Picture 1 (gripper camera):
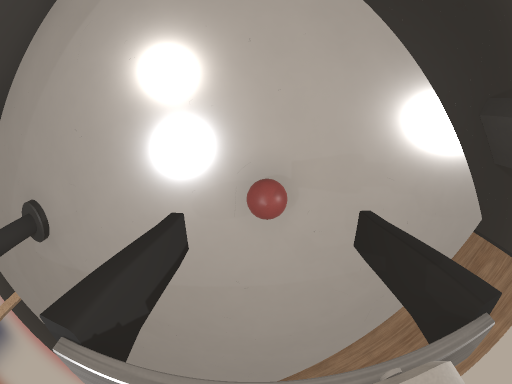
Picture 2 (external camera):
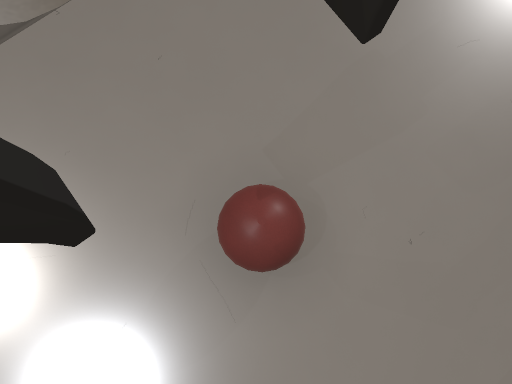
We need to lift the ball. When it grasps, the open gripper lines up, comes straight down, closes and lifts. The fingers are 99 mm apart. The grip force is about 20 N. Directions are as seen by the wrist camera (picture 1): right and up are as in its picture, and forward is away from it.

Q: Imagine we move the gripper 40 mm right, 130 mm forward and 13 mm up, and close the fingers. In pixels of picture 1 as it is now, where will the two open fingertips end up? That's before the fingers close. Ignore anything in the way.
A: [256, 200] and [338, 199]

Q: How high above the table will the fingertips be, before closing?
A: 27 mm

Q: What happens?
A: A finger hits the ball on the way in.
